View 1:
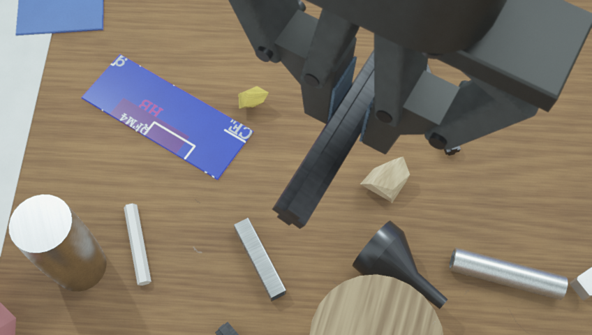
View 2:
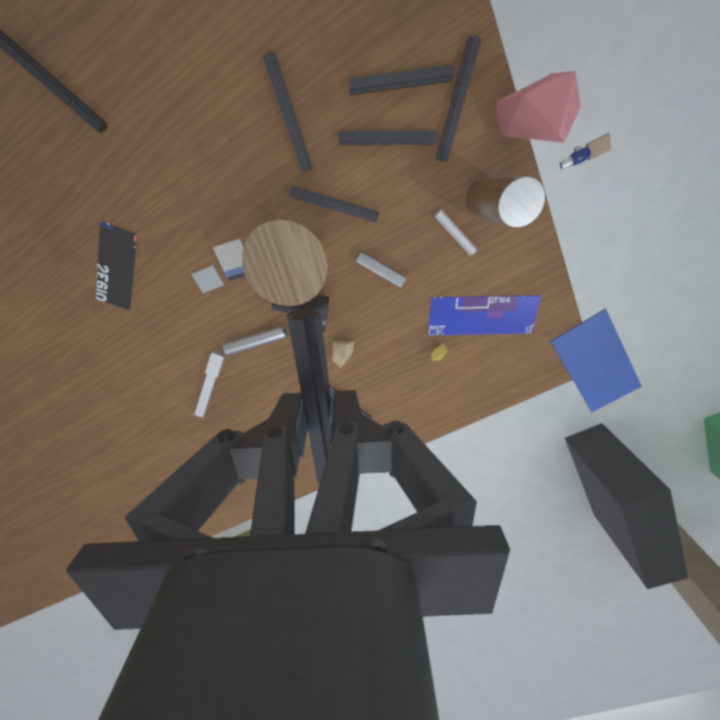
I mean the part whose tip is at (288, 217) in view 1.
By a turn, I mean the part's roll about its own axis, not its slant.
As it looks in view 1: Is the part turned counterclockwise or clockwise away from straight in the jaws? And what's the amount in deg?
clockwise, 19°
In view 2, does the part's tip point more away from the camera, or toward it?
toward
